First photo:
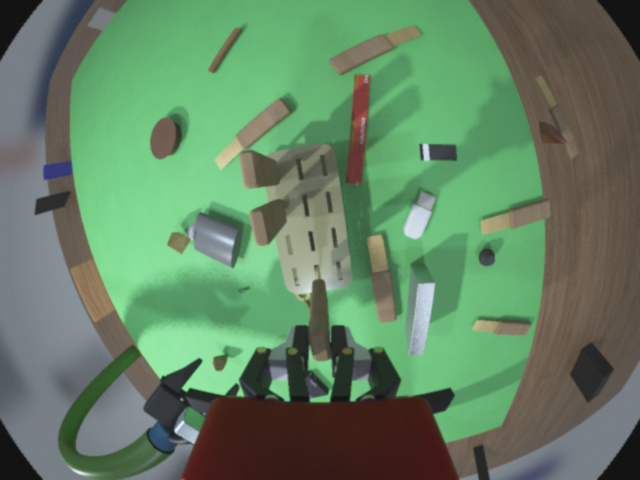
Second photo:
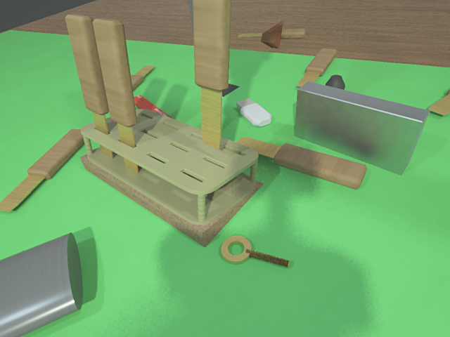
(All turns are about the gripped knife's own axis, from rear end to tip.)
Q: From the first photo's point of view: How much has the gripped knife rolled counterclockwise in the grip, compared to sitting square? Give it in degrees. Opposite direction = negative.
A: 8
